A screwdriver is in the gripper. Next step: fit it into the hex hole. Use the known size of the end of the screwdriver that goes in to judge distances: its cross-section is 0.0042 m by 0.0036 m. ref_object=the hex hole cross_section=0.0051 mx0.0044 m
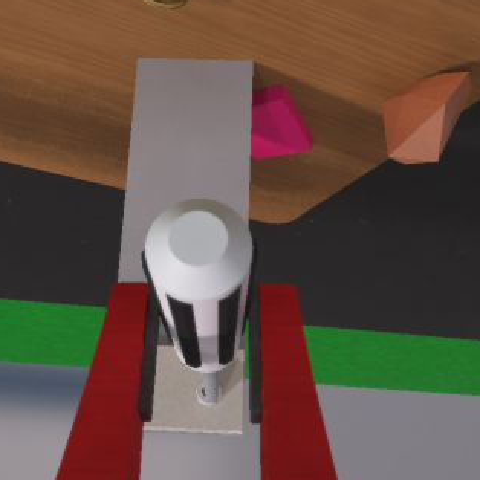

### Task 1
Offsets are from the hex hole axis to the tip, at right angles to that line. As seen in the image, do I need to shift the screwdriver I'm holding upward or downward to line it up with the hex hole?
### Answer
upward
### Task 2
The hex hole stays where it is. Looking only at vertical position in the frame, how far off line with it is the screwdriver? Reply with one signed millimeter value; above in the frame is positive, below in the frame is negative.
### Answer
-2.4 mm
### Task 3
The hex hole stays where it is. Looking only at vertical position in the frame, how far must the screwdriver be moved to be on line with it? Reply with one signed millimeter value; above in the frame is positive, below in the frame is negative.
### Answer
+2.4 mm
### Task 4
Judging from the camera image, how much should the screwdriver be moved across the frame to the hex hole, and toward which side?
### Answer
1.1 mm toward the left
